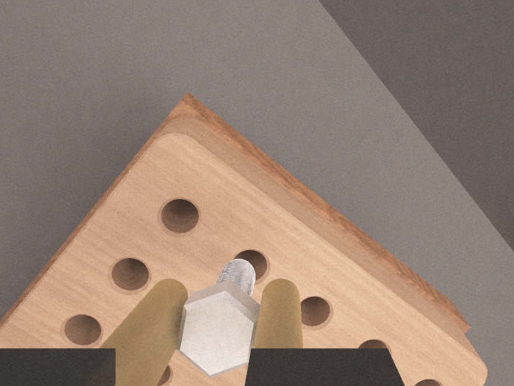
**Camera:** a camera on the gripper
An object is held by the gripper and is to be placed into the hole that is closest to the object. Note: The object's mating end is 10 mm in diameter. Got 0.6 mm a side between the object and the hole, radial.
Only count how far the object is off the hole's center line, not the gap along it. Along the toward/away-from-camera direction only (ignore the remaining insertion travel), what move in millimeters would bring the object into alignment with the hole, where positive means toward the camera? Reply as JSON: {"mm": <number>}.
{"mm": -4.3}

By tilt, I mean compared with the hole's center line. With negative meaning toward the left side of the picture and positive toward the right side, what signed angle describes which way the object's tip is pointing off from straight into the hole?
+6°

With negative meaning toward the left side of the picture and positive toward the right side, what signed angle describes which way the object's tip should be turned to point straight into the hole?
-6°

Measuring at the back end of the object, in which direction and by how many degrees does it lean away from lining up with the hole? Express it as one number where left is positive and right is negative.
+6°

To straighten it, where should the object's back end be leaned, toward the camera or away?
It should be leaned away from the camera.

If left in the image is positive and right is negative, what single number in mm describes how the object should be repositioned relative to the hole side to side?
-3.2 mm
